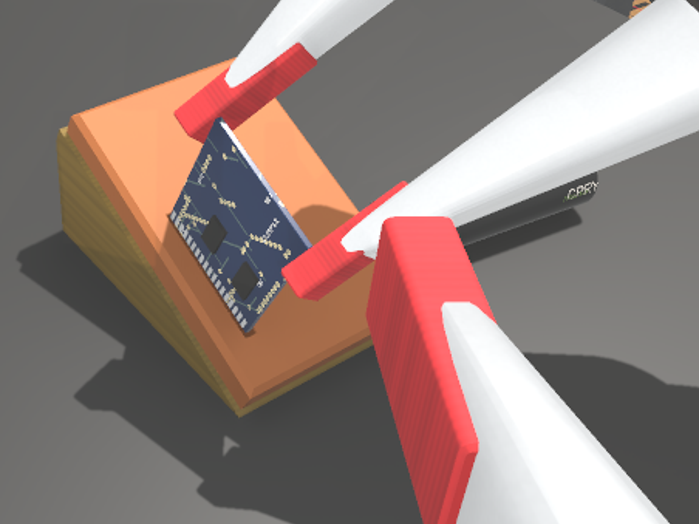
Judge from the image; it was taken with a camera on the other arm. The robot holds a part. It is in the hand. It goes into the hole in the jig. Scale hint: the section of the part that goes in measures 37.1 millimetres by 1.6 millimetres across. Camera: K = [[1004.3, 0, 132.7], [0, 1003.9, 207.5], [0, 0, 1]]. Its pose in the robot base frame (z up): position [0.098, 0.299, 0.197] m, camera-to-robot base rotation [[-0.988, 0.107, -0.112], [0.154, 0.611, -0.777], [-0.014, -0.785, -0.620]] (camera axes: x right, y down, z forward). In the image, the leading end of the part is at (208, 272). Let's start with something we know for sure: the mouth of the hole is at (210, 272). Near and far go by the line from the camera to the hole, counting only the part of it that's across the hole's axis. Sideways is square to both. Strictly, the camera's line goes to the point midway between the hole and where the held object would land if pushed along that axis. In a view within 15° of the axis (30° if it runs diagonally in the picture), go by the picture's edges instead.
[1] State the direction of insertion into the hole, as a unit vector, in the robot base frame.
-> [0.17, -0.37, -0.91]
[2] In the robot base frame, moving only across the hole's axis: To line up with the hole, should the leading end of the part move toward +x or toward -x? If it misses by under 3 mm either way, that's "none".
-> none
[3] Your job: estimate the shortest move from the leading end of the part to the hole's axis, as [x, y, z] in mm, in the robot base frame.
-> [-0.5, -0.1, 0.0]
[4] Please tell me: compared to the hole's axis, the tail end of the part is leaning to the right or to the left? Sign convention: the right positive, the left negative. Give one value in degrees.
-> -0.2
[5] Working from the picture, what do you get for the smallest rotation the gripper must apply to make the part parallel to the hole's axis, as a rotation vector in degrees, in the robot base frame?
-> [0, 0, 0]
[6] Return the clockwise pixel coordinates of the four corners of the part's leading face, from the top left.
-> (169, 216), (174, 214), (250, 330), (245, 333)
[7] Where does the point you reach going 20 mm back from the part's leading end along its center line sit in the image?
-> (231, 234)
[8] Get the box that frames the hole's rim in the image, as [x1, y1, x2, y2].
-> [166, 211, 255, 337]
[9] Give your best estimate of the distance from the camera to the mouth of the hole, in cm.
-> 26.1 cm
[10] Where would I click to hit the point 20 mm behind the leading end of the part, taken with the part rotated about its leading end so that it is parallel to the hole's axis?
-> (231, 235)
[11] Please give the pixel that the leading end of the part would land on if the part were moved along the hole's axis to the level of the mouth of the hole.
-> (208, 272)
